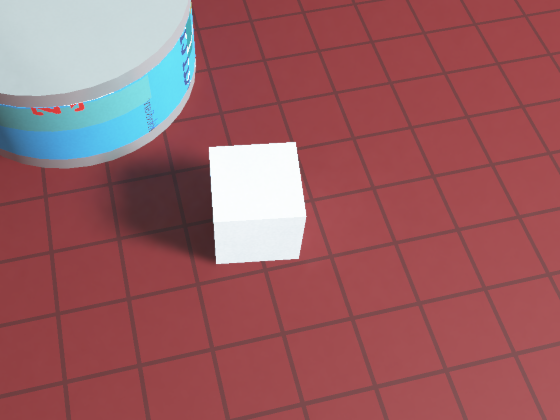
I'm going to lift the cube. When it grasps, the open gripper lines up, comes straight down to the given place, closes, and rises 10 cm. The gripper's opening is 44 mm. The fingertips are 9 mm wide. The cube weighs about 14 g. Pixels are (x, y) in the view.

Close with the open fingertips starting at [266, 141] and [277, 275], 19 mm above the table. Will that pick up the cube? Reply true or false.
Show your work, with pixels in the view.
Way in: clear.
The fingers overlap it by 6 mm from their tips.
Width at the pads: 24 mm
Once gripped, the pads press on it head-on.
Weight: about 14 g
Center of mass: [255, 204], 4 mm horizontally from the middle of where it's gripped
The pads can hold that.
Answer: true
